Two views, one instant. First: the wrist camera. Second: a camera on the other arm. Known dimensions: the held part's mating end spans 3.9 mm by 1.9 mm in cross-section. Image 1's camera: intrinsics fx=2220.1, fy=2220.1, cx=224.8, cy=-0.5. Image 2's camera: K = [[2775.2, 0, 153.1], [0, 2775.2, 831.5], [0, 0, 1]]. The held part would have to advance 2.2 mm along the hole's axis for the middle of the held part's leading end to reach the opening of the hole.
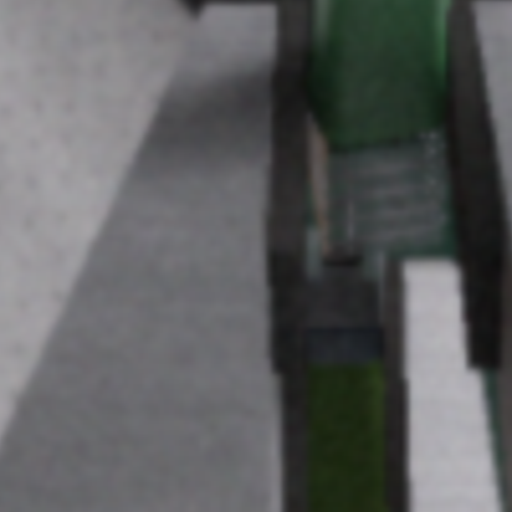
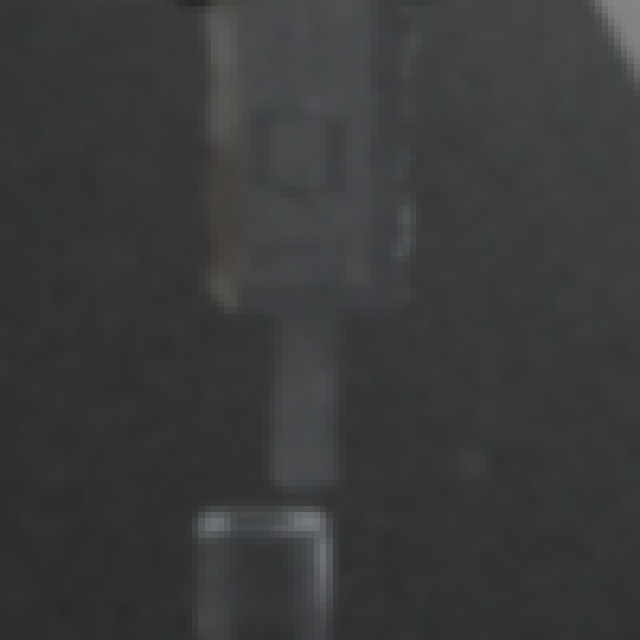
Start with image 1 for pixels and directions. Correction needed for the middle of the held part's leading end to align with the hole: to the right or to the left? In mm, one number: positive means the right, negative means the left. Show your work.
Tip at (370, 244), hole at (341, 254)
Gap along the axis ≈ 2.2 mm
Pushed straight in, it lands at (370, 253)
Its miss has a component of 29.0 px to the right
Scale that way ≈ 10.78 px/mm
Offset = 29.0 / 10.78 = 2.7 mm
Final answer: -2.7

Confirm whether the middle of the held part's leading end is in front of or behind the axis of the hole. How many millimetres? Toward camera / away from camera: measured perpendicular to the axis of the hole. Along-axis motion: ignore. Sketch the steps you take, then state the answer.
Image 1: tip at (370, 244), hole at (341, 254)
Image 2: tip at (305, 485), hole at (261, 522)
Let g be the gap along the axis, d the offset away from image 1's camera, and s the offset to the right in image 1
s ≈ 2.7 mm
In image 1 it looks 0.8 mm out along the axis: 0.36 g + 0.93 d - 0.02 s = 0.8
In image 2 it looks 2.2 mm out along the axis: 0.98 g + 0.22 d = 2.2
Solving: g = 2.2 mm, d = 0.1 mm
Final answer: behind, 0.1 mm
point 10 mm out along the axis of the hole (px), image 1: (340, 213)
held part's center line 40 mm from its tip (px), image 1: (378, 63)
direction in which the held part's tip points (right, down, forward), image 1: [0.04, 0.44, 0.90]
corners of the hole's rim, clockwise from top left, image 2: (227, 519), (294, 518), (295, 525), (227, 527)
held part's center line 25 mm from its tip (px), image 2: (307, 58)
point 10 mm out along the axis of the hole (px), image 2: (258, 358)
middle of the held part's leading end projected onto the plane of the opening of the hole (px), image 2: (305, 521)

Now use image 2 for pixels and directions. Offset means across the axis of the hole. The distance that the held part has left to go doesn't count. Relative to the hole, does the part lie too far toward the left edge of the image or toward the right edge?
It lies too far toward the right edge.
